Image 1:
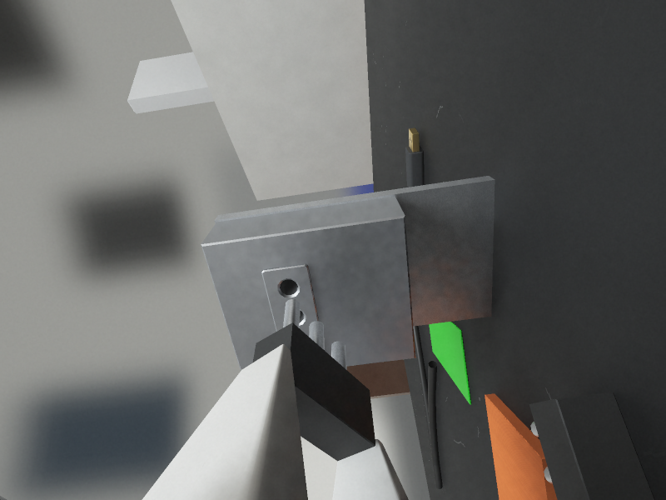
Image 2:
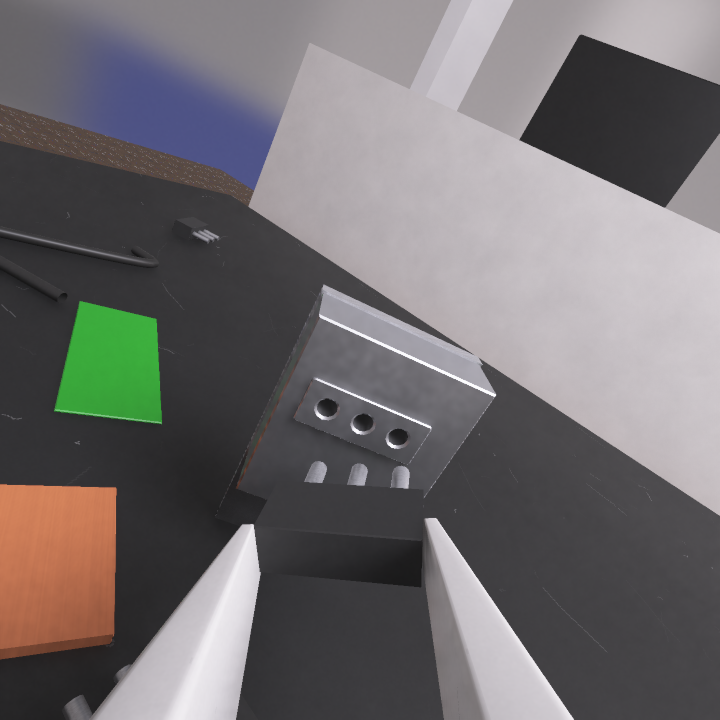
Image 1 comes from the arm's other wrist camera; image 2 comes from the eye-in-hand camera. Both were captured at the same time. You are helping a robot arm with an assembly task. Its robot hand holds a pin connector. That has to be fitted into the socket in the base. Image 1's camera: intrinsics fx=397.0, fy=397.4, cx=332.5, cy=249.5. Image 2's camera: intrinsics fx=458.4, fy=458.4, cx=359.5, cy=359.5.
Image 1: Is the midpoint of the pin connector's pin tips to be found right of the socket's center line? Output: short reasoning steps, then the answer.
Leading end at (316, 326), socket at (295, 317)
Gap along the axis ≈ 10.9 mm
Pushed straight in, it lands at (317, 307)
Its miss has a component of 21.3 px right
Scale that way ≈ 2.84 px/mm
Offset = 21.3 / 2.84 = 7.5 mm
Answer: Yes
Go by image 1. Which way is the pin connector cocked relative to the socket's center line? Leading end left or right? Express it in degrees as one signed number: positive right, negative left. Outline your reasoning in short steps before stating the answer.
Leading end at (316, 326)
30 mm back along its center line: (315, 409)
If it were straight, that would be at (313, 395)
The difference has a component of 3.6 px right
At about 3.84 px/mm, that's 3.6 / 3.84 = 0.9 mm
Its back end leans asin(0.9 / 30) = 2° that way, so its leading end points left
Answer: -2
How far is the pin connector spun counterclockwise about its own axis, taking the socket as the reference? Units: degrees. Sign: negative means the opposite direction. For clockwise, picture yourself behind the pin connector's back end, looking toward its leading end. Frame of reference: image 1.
28
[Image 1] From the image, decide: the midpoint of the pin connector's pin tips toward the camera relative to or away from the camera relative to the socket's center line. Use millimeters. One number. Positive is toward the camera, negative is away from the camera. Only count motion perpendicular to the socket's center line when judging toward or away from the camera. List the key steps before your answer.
Image 1: leading end at (316, 326), socket at (295, 317)
Image 2: leading end at (359, 470), socket at (363, 424)
Let g be the gap along the axis, d the offset away from image 1's camera, and s the offset to the right in image 1
s ≈ 7.5 mm
In image 1 it looks 2.0 mm out along the axis: 0.57 g + 0.82 d - 0.04 s = 2.0
In image 2 it looks 13.3 mm out along the axis: 0.54 g - 0.57 d + 0.62 s = 13.3
Solving: g = 10.9 mm, d = -4.8 mm
Answer: 4.8
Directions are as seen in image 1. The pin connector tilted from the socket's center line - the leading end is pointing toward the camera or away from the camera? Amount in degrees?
Toward, 10 degrees
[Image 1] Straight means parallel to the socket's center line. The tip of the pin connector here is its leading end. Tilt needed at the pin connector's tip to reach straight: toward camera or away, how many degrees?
Away, 10°
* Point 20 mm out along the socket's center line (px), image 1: (290, 354)
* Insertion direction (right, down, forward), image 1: [-0.01, -0.42, 0.91]
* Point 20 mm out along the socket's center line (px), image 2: (364, 465)
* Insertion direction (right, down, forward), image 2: [-0.01, -0.42, 0.91]
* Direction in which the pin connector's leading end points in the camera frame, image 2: [0.15, -0.33, 0.93]
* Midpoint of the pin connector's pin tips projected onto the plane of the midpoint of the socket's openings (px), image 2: (359, 448)
